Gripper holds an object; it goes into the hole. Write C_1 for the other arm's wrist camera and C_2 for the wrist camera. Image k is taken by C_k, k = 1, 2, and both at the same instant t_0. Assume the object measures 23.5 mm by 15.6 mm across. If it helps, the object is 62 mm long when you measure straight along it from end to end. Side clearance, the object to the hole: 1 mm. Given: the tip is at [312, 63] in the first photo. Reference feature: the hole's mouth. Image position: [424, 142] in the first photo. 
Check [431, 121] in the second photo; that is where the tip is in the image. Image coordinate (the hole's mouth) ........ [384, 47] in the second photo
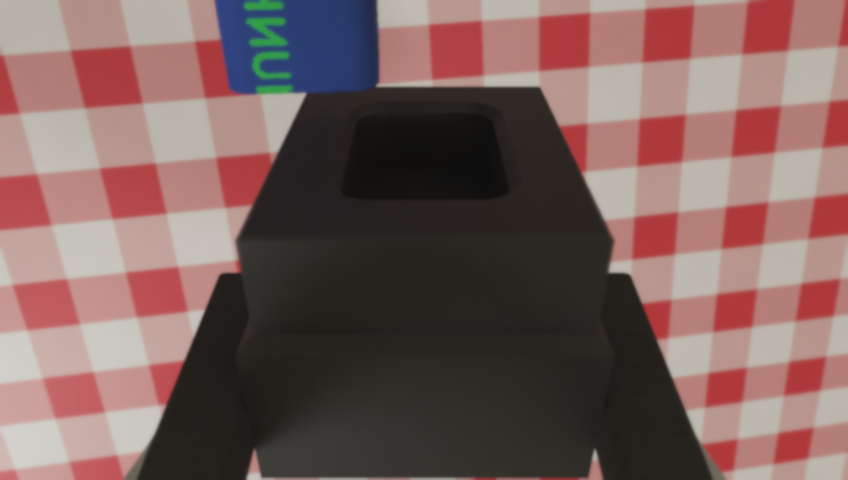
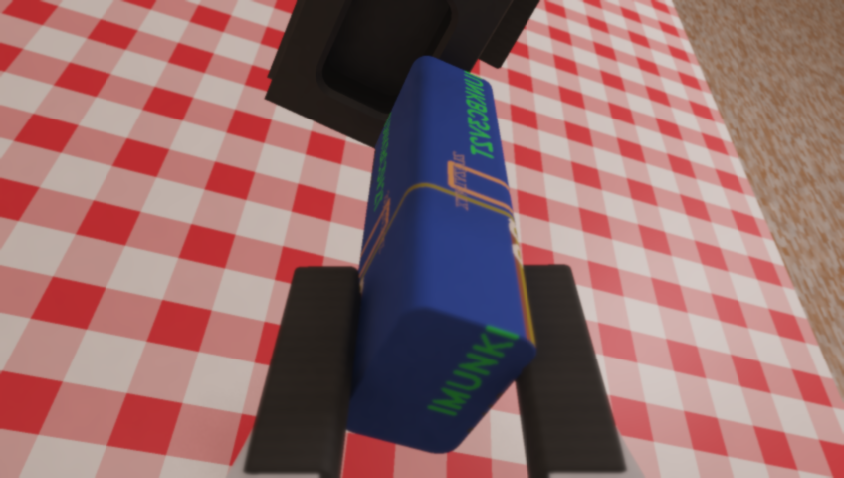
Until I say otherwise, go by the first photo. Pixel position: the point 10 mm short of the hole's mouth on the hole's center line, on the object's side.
[424, 55]

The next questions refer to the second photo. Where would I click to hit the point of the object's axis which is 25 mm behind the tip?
[431, 199]

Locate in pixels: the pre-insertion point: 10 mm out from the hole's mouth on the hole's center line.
[381, 68]

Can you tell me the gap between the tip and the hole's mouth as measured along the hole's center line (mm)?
7.4 mm

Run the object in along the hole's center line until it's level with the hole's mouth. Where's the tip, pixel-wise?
[431, 104]

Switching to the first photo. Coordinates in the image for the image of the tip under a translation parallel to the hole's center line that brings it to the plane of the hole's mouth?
[318, 123]

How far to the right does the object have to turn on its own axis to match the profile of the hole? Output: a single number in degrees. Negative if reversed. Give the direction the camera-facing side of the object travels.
-3.7

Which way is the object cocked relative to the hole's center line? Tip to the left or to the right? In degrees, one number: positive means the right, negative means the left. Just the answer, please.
0.4

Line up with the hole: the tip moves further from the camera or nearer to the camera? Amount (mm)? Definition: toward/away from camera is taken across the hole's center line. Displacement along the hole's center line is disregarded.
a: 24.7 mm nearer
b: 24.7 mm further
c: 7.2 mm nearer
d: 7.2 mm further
c

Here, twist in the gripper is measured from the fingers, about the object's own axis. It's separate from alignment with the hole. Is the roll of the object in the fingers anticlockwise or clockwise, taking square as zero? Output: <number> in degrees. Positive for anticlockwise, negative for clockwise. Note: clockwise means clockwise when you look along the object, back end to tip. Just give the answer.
-24.8

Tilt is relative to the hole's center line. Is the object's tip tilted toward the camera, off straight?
Yes.
